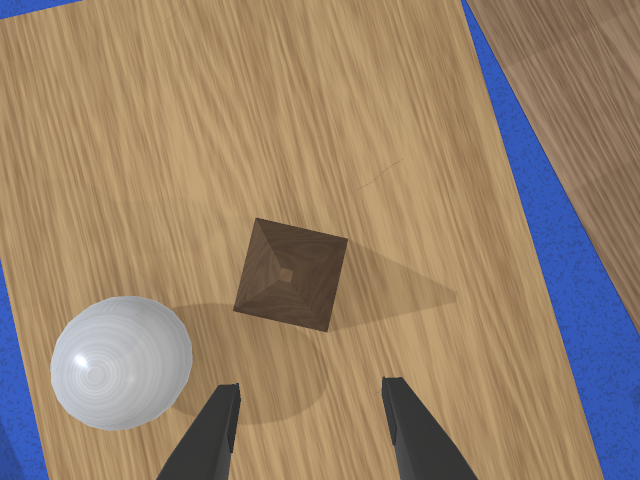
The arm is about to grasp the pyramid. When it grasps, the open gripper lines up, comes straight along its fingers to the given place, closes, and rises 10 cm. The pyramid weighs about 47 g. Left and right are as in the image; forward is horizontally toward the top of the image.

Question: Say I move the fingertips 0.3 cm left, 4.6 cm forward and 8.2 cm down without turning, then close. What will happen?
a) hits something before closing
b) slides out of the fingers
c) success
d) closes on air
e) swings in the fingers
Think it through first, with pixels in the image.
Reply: Open fingertips: (260, 250) and (346, 247)
Their height above the table: 5.2 cm
Way in: clear.
The fingers overlap it by 1.6 cm from their tips.
They meet a corner or a slope.
That's too steep for friction to hold.
Answer: b
